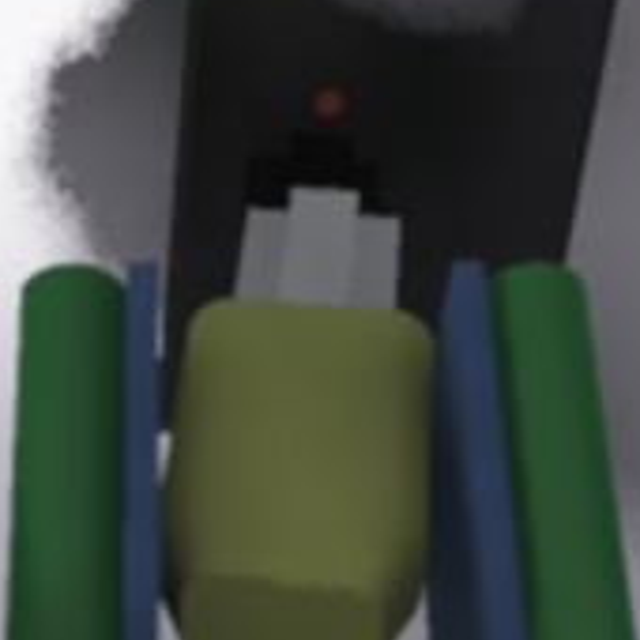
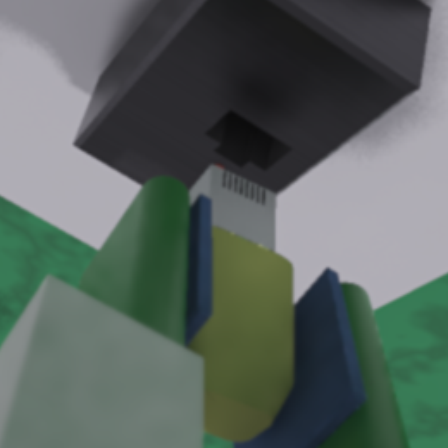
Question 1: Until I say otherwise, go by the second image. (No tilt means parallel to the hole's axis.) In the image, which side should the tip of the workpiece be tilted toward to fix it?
Right
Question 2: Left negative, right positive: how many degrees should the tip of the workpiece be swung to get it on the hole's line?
8.0°
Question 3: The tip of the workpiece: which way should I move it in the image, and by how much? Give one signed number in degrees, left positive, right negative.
-8.0°
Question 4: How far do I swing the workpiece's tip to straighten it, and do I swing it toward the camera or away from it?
6.1°, toward the camera
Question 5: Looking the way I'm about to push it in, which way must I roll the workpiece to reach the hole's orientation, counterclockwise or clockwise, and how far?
Clockwise, 3.6°.
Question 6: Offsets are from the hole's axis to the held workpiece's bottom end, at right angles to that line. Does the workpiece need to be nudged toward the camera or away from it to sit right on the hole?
Toward it
